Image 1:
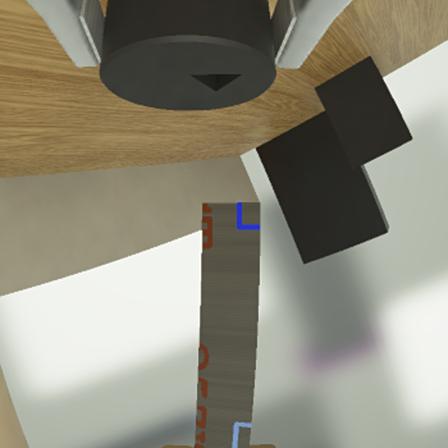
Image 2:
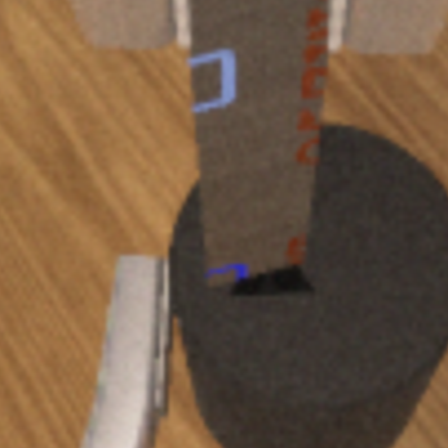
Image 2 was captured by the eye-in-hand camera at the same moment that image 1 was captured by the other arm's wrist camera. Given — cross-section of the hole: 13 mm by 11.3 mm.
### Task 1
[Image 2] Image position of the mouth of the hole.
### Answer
(271, 270)
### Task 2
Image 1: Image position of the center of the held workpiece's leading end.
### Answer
(234, 203)
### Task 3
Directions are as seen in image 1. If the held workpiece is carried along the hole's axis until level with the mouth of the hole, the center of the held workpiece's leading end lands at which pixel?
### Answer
(230, 67)
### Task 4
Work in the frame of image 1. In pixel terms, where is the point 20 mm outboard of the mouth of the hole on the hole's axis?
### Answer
(217, 158)
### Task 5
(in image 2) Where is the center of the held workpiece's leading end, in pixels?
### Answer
(248, 248)
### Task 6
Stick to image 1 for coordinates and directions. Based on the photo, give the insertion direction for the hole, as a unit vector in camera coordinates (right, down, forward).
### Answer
[0.01, -0.97, 0.25]
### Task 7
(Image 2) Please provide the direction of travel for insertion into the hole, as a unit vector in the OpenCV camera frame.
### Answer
[0.03, 0.27, 0.96]
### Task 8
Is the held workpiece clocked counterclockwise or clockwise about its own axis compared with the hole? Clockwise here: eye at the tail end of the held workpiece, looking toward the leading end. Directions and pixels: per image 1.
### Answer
counterclockwise
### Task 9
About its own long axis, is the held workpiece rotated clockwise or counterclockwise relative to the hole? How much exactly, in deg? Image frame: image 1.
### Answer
counterclockwise, 15°
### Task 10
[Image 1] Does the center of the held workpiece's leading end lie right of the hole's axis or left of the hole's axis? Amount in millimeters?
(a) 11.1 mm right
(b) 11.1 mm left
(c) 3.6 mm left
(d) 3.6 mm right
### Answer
d
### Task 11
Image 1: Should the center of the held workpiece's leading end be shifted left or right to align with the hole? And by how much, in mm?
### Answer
left, 3.6 mm
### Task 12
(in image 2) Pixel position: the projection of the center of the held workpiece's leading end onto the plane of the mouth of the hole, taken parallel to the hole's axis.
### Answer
(250, 321)
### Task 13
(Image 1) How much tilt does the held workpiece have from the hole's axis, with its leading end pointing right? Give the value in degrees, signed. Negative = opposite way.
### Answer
1
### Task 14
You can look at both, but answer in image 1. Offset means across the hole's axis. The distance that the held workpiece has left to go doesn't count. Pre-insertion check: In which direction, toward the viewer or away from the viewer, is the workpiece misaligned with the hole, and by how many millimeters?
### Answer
Toward the viewer, 7.7 mm
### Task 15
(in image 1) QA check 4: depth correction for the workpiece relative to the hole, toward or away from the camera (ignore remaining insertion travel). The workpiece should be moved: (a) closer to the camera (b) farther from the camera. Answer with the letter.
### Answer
b
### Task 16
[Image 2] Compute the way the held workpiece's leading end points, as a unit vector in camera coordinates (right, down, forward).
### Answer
[0.02, 0.27, 0.96]
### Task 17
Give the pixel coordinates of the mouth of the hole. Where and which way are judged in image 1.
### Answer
(216, 80)
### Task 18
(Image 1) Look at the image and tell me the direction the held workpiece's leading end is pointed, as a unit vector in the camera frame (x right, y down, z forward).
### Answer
[0.02, -0.97, 0.24]
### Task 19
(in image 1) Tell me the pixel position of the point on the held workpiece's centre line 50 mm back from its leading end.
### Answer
(226, 421)
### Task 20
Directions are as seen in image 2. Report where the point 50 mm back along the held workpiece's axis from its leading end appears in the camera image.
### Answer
(249, 48)
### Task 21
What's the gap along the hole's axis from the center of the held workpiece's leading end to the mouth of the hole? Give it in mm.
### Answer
31.4 mm
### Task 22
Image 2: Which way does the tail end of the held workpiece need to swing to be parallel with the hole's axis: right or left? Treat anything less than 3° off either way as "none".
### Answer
none
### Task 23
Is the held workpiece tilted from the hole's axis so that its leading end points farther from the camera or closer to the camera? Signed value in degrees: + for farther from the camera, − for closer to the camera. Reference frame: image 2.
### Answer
0
